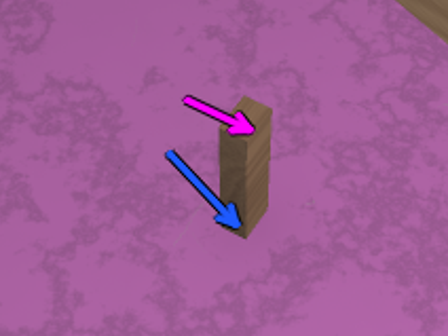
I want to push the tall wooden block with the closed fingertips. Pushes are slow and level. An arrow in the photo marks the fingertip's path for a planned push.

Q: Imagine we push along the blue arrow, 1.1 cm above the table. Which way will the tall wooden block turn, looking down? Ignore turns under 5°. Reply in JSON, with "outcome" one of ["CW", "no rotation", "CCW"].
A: {"outcome": "CCW"}
